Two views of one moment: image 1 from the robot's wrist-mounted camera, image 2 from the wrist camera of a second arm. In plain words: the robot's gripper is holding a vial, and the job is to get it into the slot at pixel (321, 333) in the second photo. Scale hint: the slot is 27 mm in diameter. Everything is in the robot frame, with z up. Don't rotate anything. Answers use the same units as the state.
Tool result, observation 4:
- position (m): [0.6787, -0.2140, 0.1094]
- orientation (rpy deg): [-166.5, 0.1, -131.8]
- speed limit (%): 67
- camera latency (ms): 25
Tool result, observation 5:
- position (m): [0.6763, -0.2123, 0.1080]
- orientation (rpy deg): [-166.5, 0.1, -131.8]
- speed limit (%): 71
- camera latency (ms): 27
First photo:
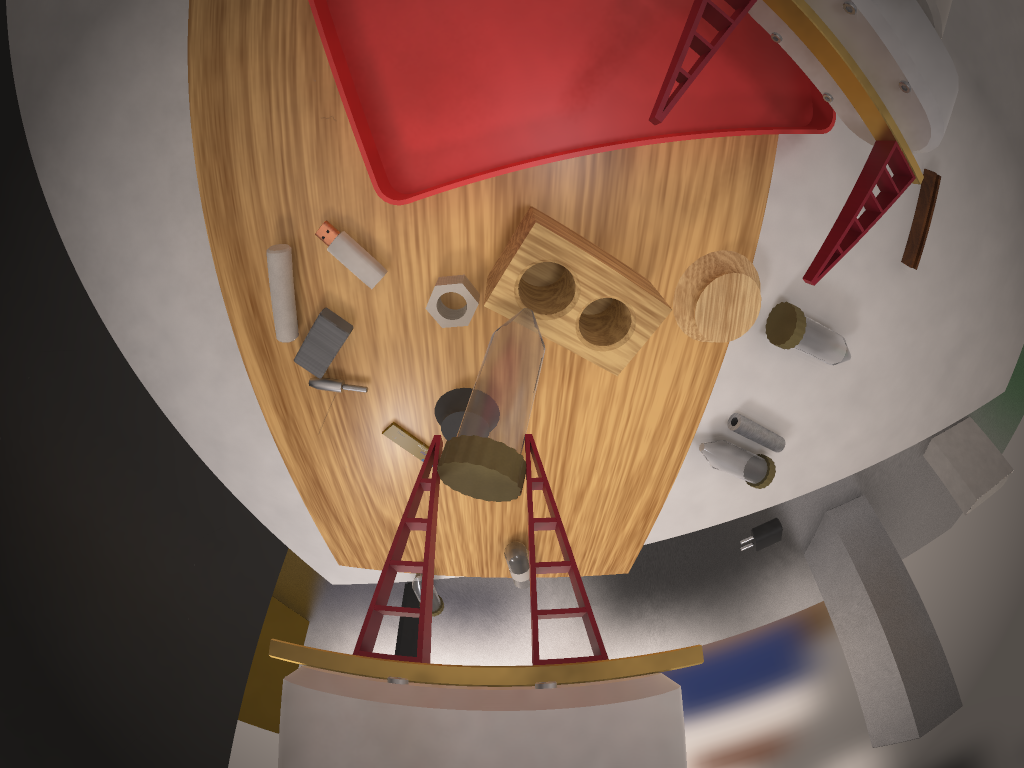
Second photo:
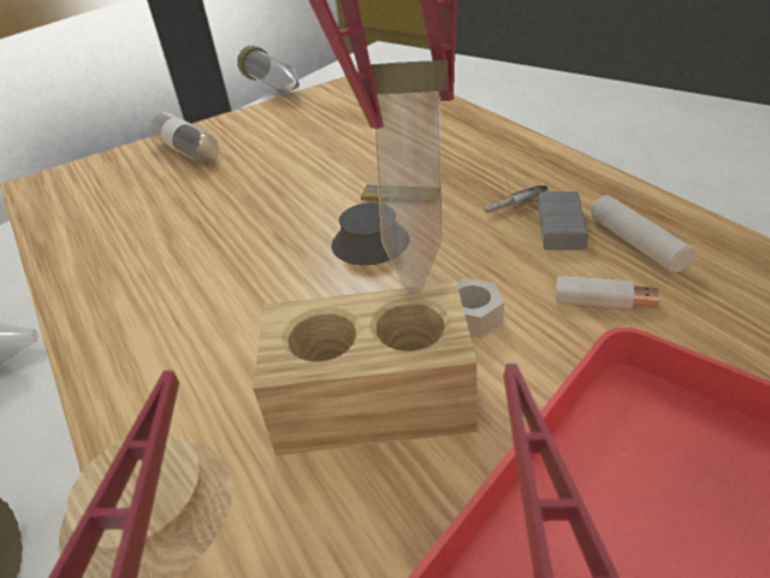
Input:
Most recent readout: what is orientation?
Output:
[-166.5, 0.1, -131.8]

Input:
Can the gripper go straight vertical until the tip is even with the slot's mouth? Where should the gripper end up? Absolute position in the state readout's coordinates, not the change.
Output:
[0.6763, -0.2123, 0.1036]

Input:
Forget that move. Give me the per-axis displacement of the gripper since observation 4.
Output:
[-0.0024, 0.0017, -0.0014]
